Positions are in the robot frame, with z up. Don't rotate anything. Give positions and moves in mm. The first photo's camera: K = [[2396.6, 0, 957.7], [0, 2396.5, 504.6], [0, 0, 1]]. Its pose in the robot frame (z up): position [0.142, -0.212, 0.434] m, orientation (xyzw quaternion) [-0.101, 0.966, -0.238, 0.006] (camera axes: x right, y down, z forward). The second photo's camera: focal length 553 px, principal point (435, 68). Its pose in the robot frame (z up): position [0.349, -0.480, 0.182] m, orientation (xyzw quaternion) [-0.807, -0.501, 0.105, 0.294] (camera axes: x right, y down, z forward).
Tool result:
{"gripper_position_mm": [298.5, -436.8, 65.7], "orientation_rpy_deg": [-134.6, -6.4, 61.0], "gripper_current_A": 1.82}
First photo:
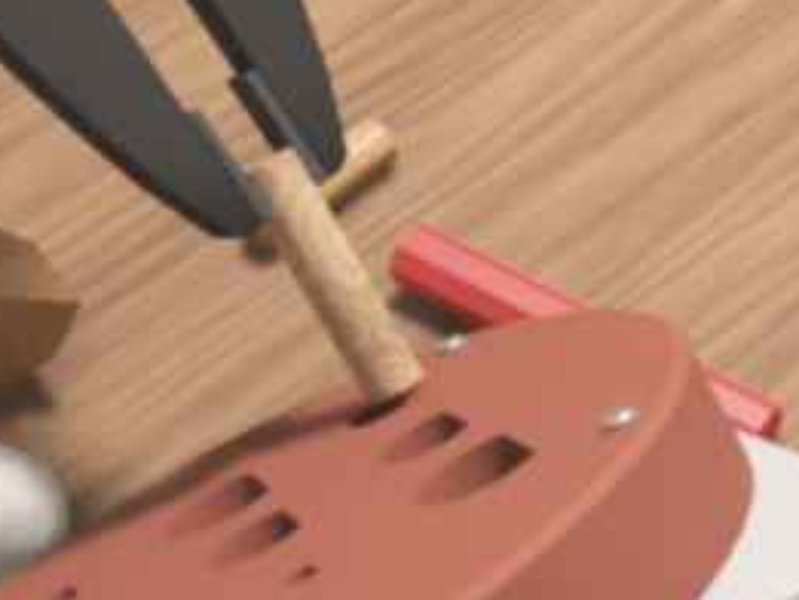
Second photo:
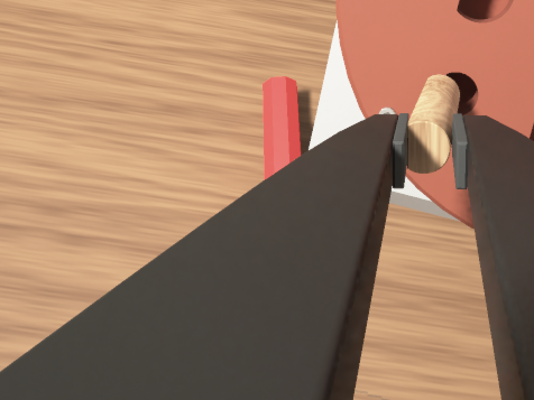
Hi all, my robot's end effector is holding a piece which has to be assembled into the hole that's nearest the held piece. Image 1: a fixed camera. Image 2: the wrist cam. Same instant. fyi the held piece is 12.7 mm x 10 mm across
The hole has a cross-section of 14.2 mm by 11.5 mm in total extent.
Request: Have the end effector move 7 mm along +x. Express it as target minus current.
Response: [7.0, 0.0, 0.0]
